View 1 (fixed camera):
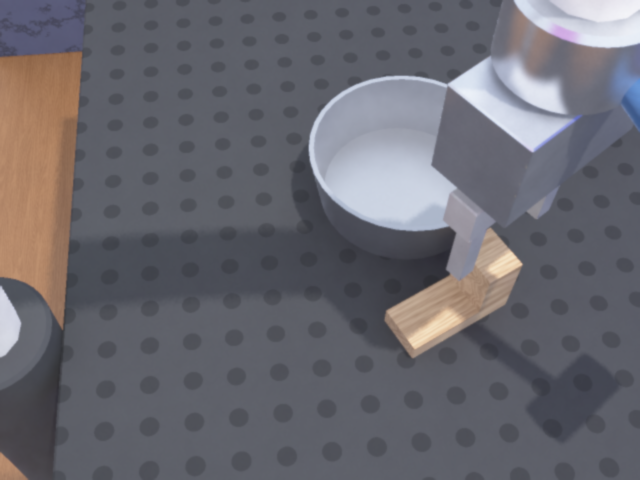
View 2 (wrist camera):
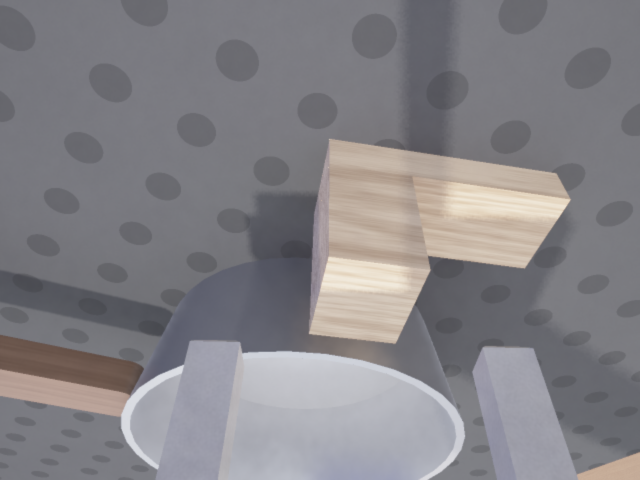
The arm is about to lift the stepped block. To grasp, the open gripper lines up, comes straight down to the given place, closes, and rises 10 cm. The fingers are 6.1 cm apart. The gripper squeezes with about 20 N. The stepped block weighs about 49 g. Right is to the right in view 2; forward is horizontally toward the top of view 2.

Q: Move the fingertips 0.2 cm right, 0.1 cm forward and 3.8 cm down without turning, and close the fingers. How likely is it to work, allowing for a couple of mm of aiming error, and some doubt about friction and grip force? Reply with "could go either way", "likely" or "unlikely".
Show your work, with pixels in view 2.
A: Open fingertips: (265, 246) and (458, 250)
Their height above the table: 3.5 cm
Way in: clear.
The fingers overlap it by 2.1 cm from their tips.
Width at the pads: 2.9 cm
Once gripped, the pads press on it about 5° from head-on.
Weight: about 49 g
Center of mass: (401, 227), 1.4 cm horizontally from the middle of where it's gripped
The pads can hold that.
Answer: likely

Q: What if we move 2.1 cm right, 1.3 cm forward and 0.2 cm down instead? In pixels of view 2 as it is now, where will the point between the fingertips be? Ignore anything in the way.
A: (446, 319)

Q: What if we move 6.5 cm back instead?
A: (349, 456)

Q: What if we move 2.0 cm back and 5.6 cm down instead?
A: (350, 252)
